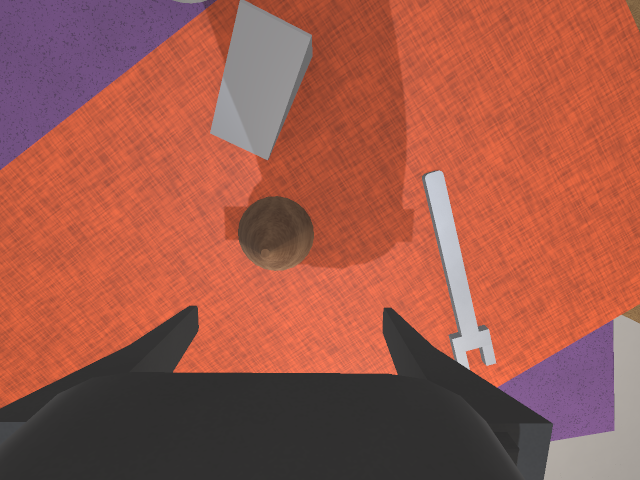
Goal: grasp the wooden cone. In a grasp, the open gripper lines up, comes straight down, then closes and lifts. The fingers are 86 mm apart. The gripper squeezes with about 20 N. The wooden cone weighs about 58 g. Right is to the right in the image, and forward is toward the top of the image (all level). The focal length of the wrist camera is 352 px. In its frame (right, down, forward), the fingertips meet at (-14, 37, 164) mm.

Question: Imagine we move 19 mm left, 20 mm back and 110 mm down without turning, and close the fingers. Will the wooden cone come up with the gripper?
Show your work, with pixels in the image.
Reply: Open fingertips: (221, 283) and (331, 284)
Their height above the table: 50 mm
Way in: clear.
Between the pads: nothing. They close 11 mm to the side of it.
Answer: No.
